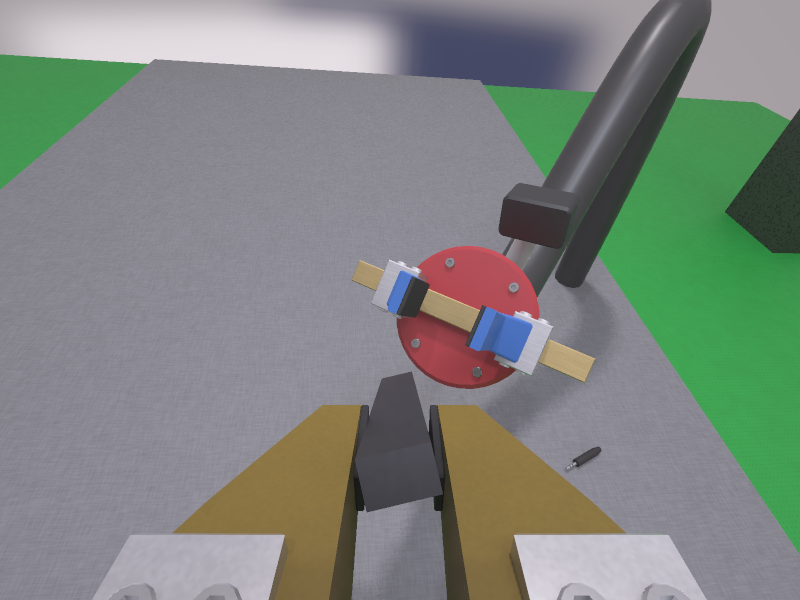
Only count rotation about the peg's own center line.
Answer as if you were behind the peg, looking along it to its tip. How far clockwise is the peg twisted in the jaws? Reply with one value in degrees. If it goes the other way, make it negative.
-13
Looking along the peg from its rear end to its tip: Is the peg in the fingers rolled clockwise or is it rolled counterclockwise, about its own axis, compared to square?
Counterclockwise
